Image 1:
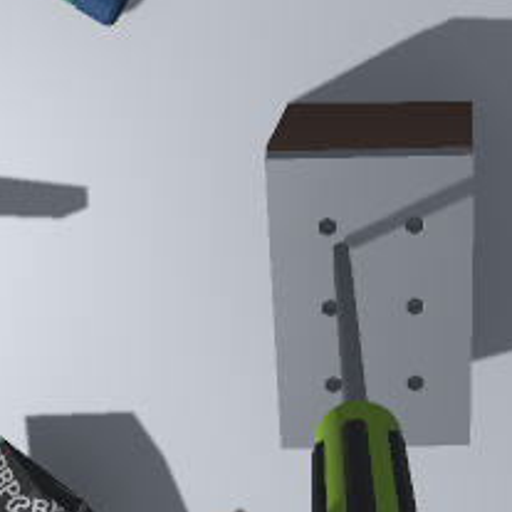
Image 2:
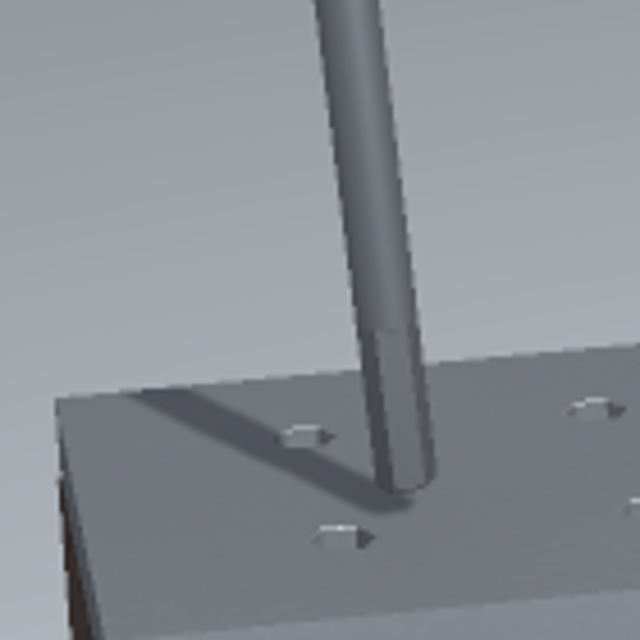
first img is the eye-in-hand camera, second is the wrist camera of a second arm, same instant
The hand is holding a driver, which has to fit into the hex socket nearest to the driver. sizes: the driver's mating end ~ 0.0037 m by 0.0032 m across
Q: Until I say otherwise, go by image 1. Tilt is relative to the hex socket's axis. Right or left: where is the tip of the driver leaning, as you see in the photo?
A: left
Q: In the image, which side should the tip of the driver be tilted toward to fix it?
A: Right
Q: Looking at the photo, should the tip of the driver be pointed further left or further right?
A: It should be pointed further right.
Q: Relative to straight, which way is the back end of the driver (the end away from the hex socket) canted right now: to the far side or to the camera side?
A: Camera side
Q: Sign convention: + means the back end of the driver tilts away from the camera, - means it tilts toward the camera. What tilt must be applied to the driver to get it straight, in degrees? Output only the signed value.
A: +4
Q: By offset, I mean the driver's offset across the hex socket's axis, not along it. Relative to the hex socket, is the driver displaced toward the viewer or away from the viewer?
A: Away from the viewer
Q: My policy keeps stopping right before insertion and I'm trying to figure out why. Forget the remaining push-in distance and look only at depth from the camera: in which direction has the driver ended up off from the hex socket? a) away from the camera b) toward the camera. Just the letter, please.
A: a
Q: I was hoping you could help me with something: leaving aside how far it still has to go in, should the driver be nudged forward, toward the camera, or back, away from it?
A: forward
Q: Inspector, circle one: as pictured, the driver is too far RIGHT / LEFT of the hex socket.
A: Right
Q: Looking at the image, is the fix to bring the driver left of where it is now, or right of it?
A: The fix is to bring it left.
